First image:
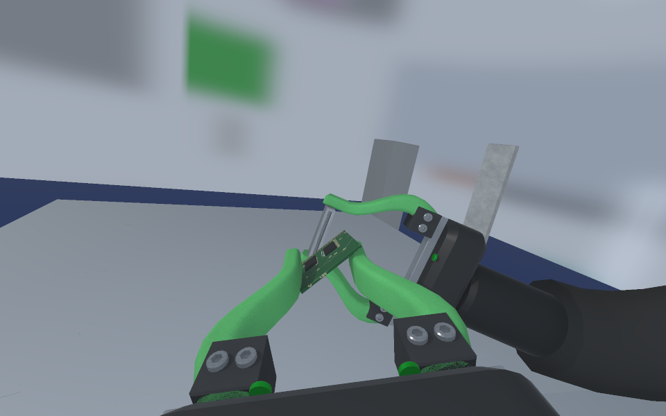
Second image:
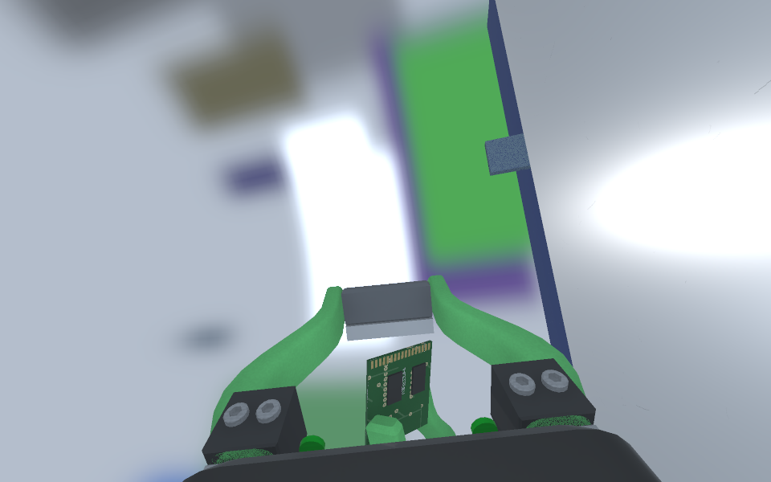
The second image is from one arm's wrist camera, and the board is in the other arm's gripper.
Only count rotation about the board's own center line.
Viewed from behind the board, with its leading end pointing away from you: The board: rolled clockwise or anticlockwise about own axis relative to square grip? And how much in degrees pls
anticlockwise, 31 deg
